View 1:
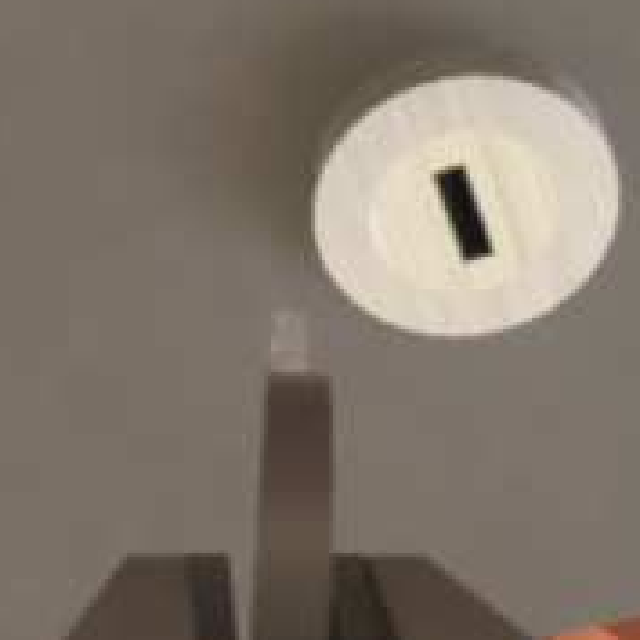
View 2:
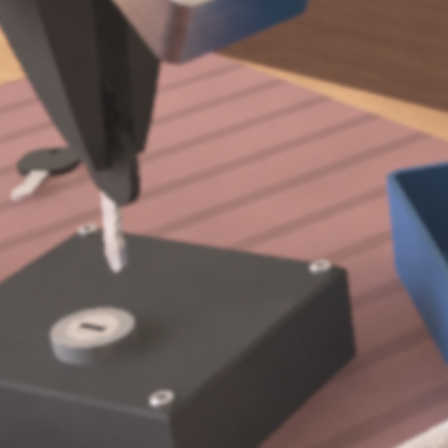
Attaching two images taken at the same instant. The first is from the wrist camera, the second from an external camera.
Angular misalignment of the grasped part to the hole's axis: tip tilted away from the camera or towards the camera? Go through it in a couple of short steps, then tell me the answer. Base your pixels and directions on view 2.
If it were straight, the grasped part would be seen about 66° from end-on
It's seen about 55° from end-on
Its rear end leans 66 - 55 = 11° towards the camera, so its tip points away from the camera
=> Away
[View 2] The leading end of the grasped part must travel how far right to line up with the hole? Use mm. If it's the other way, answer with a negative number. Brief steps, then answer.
Tip at (117, 269), hole at (92, 327)
Gap along the axis ≈ 11.5 mm
Pushed straight in, it lands at (125, 306)
Its miss has a component of 35.8 px right
Scale that way ≈ 3.73 px/mm
Offset = 35.8 / 3.73 = 9.6 mm
=> -9.6
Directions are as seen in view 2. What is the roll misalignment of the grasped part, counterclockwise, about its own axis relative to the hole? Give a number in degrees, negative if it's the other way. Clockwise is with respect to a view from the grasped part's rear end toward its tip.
-24
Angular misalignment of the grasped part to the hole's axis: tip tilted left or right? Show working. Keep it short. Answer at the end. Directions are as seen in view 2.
Tip at (117, 269)
30 mm back along its center line: (111, 174)
If it were straight, that would be at (98, 166)
The difference has a component of 10.9 px right
At about 3.88 px/mm, that's 10.9 / 3.88 = 2.8 mm
Its rear end leans asin(2.8 / 30) = 5° that way, so its tip points left
=> Left
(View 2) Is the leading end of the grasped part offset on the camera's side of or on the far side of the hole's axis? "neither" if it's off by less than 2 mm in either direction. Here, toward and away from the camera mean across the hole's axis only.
Far side
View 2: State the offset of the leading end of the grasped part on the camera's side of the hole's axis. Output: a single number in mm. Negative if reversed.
-9.4
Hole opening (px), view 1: (464, 214)
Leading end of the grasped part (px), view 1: (288, 341)
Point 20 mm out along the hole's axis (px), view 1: (488, 373)
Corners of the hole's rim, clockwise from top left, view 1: (430, 172), (464, 161), (496, 254), (463, 263)
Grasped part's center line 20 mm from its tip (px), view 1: (285, 477)
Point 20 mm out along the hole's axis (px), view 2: (79, 260)
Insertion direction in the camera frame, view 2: [0.05, 0.86, 0.51]
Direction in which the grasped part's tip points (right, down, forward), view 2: [-0.09, 0.77, 0.63]
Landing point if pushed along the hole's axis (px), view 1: (290, 255)
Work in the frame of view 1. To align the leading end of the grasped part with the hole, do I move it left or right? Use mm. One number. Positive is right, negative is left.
13.2
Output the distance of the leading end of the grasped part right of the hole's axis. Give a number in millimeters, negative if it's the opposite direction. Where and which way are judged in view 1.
-13.2
